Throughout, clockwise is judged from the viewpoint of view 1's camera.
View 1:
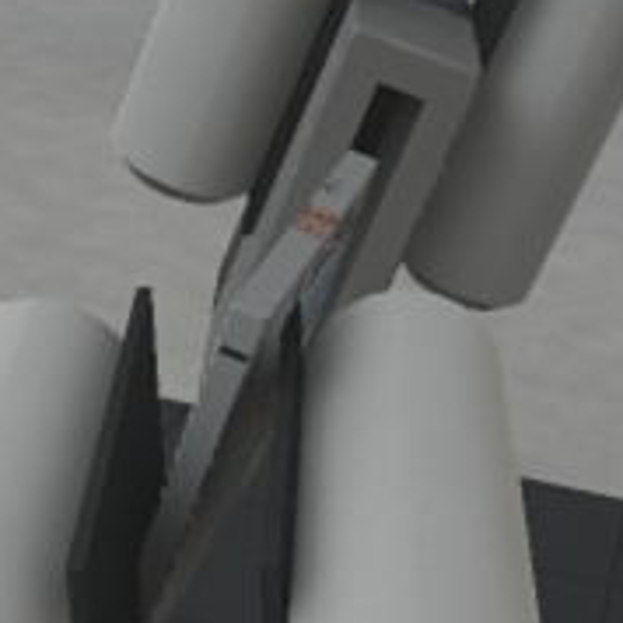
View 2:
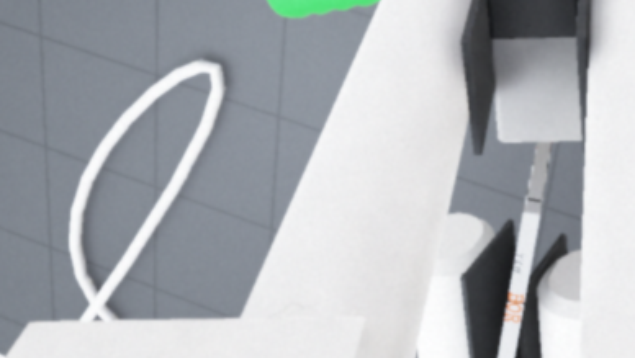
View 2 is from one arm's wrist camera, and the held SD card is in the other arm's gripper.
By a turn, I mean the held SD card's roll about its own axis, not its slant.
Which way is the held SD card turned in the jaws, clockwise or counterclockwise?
Clockwise
